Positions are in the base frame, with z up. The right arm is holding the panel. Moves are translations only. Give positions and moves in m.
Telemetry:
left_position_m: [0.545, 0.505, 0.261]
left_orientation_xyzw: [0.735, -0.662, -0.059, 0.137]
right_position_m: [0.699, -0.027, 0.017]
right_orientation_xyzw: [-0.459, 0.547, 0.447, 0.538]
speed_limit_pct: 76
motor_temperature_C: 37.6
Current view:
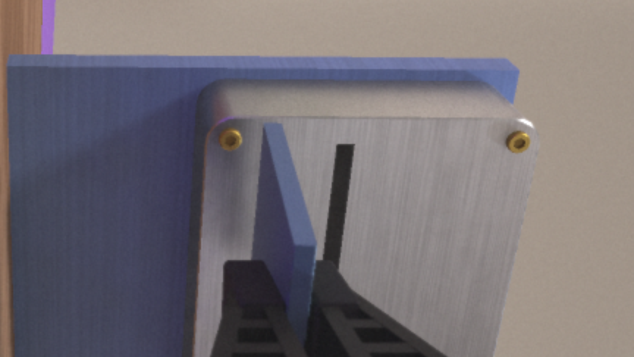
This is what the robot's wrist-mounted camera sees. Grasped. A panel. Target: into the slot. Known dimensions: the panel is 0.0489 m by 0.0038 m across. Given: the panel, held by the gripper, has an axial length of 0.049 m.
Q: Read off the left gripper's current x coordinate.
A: 0.545
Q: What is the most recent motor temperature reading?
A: 37.6 C
